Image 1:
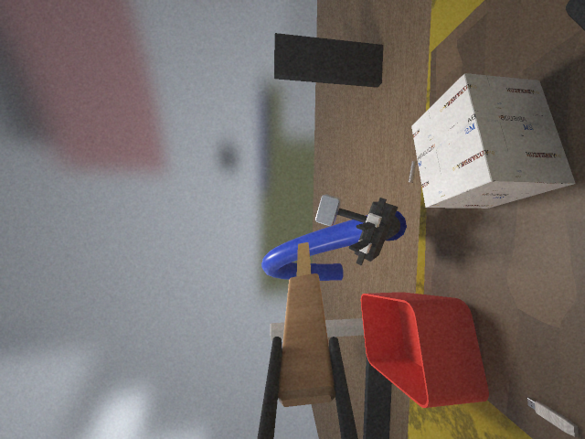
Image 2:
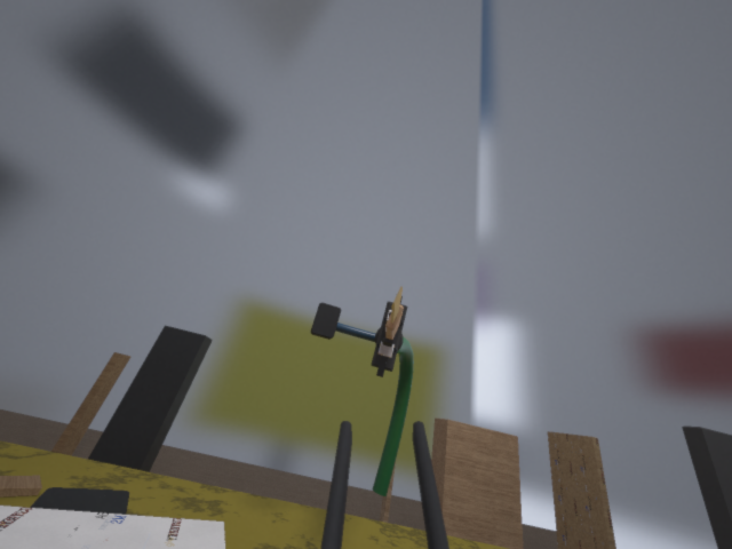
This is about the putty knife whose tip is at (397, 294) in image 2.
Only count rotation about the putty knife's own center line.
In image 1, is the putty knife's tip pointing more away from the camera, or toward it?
Away
